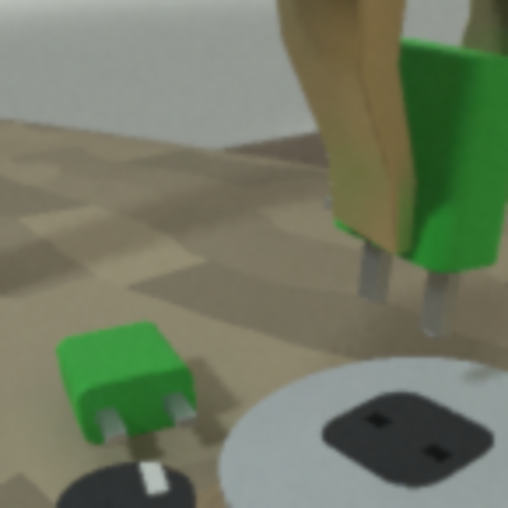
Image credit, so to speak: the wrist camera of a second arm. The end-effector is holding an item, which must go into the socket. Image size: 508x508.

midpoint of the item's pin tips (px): [402, 316]
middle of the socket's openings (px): [406, 435]
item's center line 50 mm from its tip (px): [432, 103]
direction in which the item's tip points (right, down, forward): [-0.14, 0.92, 0.36]
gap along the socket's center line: 32 mm
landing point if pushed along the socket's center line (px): [410, 430]
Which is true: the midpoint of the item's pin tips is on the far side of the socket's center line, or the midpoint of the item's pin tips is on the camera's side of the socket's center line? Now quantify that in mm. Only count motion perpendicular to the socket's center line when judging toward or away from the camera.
far side, 2 mm
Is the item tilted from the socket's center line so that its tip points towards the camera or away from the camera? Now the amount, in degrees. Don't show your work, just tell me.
towards, 3 deg
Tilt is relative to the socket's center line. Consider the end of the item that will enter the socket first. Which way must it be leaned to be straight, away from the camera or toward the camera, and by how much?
Away from the camera, 3°
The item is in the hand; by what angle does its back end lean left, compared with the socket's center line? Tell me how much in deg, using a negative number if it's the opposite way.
-11
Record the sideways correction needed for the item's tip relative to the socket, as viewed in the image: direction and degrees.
Right, 11°
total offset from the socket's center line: 2 mm
